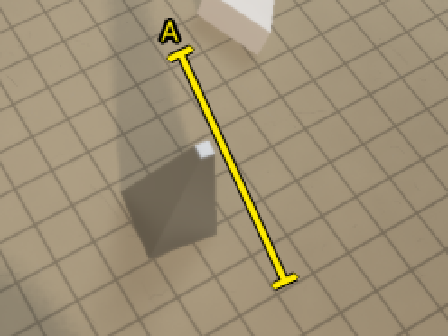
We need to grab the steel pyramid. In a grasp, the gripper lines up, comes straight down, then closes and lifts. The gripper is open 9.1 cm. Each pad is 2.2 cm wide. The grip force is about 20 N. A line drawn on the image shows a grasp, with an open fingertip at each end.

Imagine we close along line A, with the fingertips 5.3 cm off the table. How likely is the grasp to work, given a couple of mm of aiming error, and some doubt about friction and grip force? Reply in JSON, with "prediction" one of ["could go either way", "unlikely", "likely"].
{"prediction": "likely"}
